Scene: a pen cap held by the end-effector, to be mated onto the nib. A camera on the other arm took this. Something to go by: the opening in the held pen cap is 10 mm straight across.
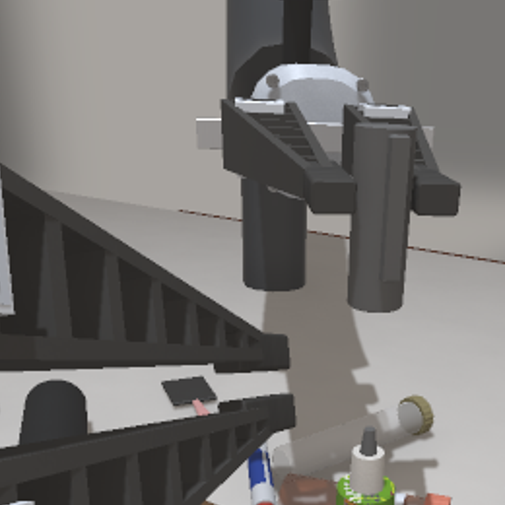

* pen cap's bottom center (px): (374, 303)
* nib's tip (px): (369, 428)
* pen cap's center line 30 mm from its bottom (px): (383, 172)
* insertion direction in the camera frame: [-0.05, 0.92, 0.39]
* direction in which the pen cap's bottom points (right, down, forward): [-0.05, 0.90, 0.43]
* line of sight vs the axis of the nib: 63°
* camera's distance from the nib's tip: 16.5 cm
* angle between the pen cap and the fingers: 90°
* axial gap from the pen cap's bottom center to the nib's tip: 32.3 mm
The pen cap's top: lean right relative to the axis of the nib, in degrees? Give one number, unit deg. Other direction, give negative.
0
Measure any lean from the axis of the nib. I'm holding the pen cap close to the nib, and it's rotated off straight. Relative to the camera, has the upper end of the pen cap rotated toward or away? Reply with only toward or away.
toward
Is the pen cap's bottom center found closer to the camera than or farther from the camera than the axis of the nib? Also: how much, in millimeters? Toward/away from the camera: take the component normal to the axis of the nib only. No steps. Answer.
farther, 2.0 mm
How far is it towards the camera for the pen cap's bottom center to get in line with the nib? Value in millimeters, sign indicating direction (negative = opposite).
2.0
